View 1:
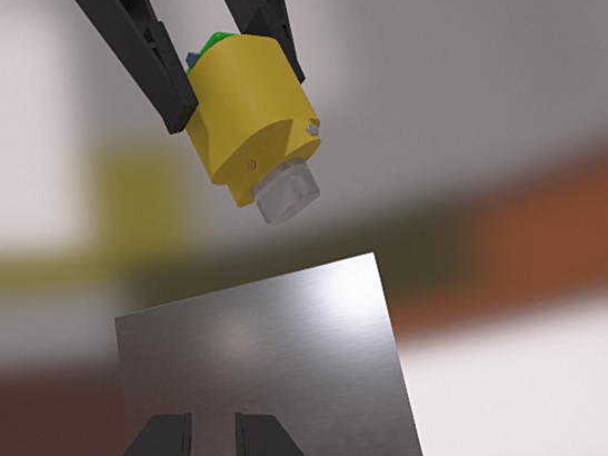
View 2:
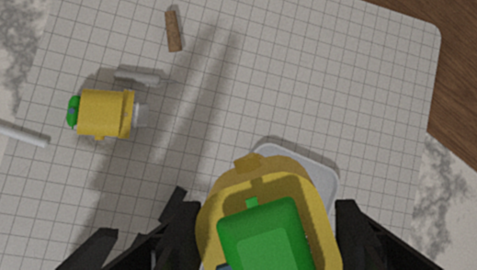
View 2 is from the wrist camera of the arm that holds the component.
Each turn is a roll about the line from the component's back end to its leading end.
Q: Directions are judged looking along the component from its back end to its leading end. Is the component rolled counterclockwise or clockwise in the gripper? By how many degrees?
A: 17.0 deg counterclockwise
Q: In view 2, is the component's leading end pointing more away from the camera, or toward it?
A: away
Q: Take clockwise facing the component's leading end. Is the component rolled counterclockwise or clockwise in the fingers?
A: clockwise
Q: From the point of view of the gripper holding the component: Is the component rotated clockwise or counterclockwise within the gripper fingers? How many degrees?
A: 17.0 deg counterclockwise
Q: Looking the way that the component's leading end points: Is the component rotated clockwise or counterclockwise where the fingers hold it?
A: counterclockwise
